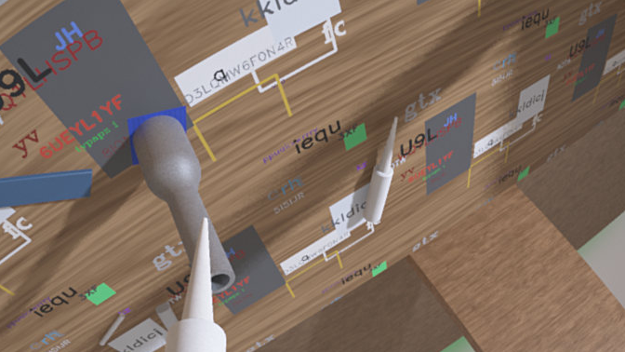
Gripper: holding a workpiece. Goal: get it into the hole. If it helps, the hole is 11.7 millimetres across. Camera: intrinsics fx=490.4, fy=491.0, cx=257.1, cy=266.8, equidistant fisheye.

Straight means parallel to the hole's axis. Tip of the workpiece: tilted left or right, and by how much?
Right by 17°
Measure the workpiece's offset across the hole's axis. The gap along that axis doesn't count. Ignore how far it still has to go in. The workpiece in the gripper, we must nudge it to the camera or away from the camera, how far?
Away from the camera, 46.8 mm.
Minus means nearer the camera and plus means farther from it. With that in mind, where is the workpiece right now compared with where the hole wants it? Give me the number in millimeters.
-46.8 mm
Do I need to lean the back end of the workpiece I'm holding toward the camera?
No.
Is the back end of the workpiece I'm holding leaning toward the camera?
Yes.
